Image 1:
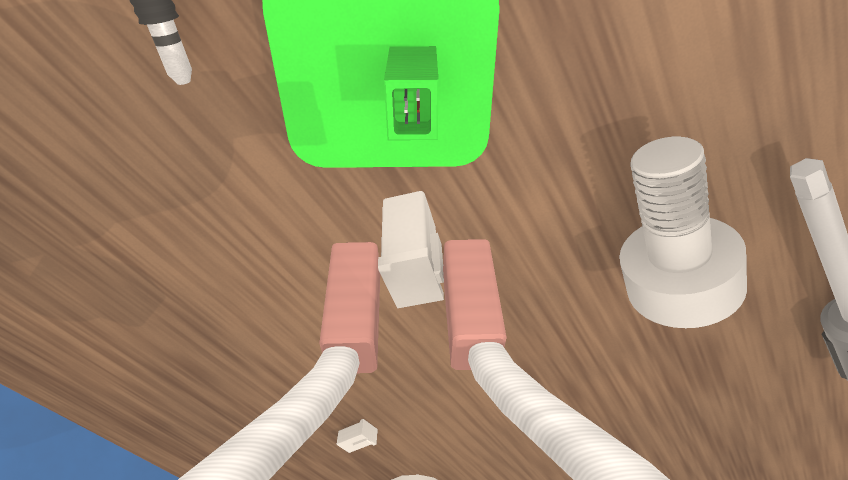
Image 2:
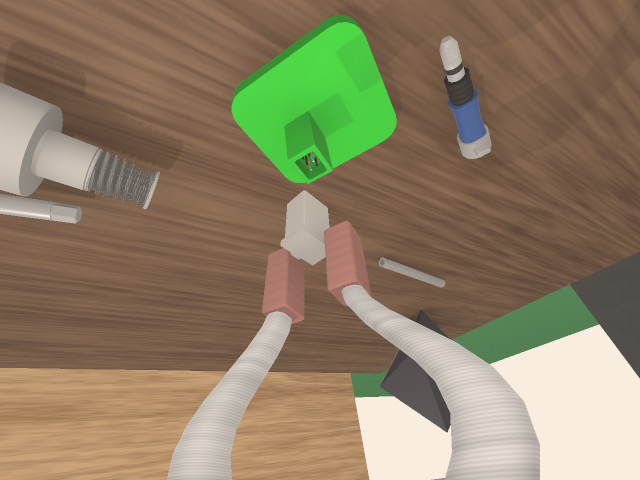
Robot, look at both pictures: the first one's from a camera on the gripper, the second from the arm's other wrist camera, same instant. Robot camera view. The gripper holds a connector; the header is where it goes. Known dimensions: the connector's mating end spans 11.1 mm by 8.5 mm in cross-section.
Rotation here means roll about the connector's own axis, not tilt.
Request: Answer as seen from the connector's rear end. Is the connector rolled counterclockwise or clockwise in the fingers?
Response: Counterclockwise
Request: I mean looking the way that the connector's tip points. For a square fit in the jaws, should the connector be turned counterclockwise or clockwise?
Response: Clockwise
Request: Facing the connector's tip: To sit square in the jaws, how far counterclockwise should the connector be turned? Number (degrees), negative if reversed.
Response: 14.2
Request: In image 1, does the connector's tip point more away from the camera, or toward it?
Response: Away
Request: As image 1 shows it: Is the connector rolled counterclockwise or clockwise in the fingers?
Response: Counterclockwise
